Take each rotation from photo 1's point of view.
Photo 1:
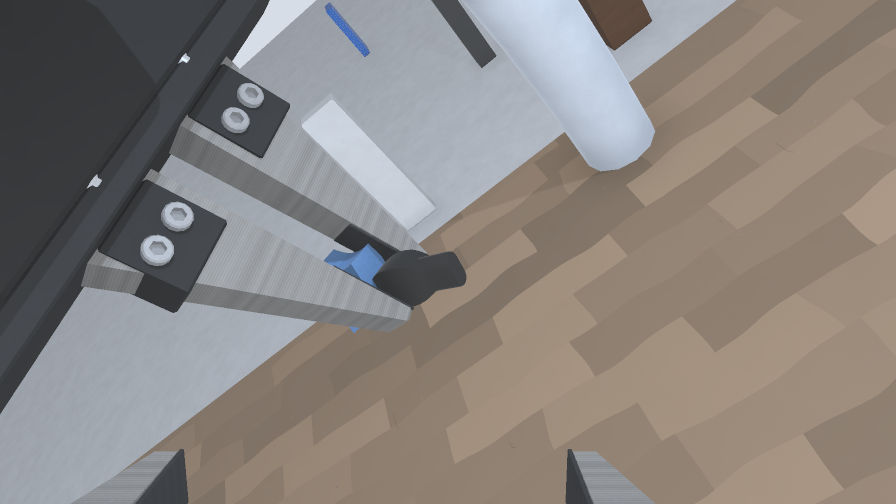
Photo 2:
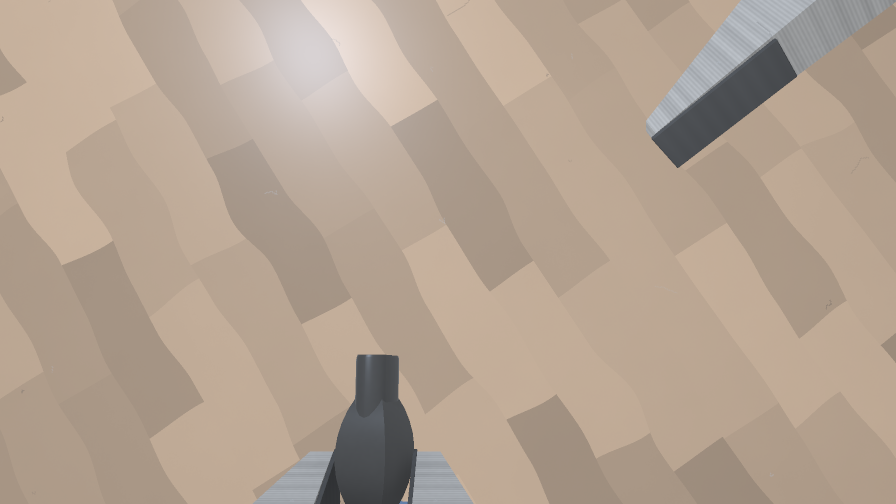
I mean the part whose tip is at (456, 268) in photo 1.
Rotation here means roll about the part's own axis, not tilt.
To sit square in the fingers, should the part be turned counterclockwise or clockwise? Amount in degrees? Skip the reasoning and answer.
Counterclockwise, 18 degrees
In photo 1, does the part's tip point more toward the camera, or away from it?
Toward
